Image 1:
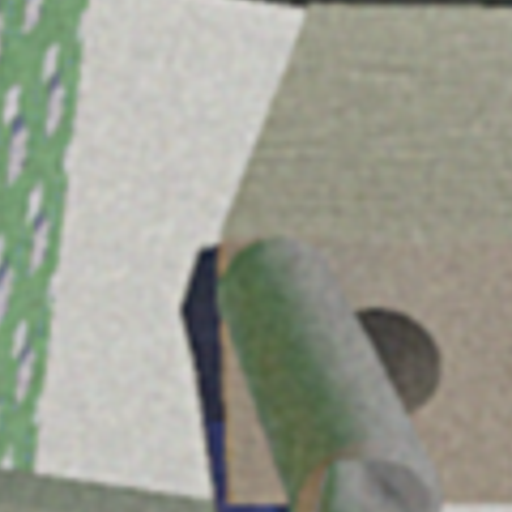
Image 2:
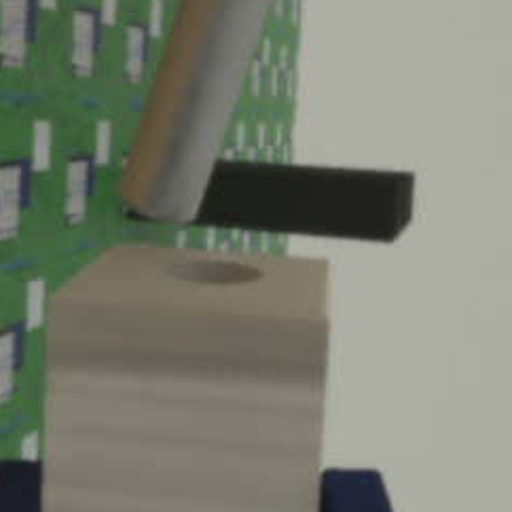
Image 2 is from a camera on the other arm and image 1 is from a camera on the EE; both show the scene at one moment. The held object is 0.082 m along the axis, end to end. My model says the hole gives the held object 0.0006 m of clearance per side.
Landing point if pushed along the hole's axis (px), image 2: [151, 249]

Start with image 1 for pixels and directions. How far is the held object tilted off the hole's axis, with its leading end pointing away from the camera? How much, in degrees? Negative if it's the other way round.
7.0

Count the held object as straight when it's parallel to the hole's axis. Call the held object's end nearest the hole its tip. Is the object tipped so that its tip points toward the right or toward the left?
Its tip points toward the left.
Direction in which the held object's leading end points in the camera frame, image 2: [-0.33, 0.94, 0.12]
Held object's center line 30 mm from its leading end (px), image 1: [350, 462]
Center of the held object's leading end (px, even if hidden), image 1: [274, 287]

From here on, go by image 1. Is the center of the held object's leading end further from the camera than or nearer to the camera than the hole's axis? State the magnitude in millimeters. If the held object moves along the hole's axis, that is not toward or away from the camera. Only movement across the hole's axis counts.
Nearer, 6.5 mm

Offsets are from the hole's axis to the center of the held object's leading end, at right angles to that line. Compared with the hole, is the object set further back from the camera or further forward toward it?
Further forward
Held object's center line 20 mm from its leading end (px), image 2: [215, 28]
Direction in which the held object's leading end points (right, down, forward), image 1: [-0.29, -0.24, 0.93]
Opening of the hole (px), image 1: [378, 365]
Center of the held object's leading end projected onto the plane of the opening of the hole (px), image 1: [280, 265]
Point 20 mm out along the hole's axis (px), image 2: [220, 59]
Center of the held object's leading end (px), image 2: [152, 212]
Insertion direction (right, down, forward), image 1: [-0.01, -0.30, 0.95]
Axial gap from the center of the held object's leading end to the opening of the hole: 3.9 mm
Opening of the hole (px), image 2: [210, 271]

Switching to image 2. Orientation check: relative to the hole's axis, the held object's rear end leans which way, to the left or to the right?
Right

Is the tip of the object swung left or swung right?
It's swung left.
